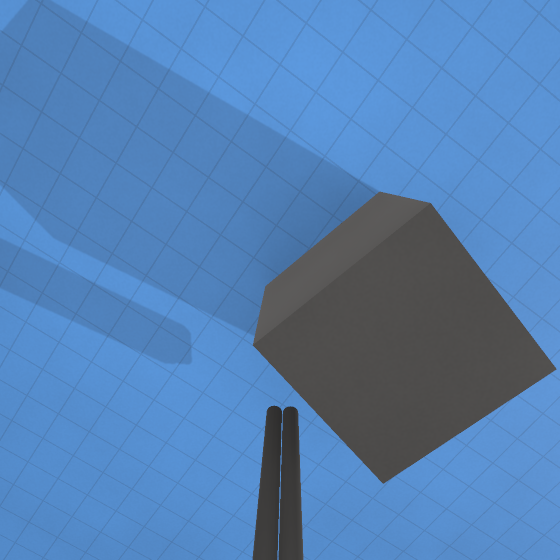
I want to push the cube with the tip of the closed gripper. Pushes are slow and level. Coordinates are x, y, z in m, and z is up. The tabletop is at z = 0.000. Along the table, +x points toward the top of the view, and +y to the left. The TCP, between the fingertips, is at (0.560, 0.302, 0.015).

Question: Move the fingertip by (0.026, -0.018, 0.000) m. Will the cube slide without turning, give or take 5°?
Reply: Yes
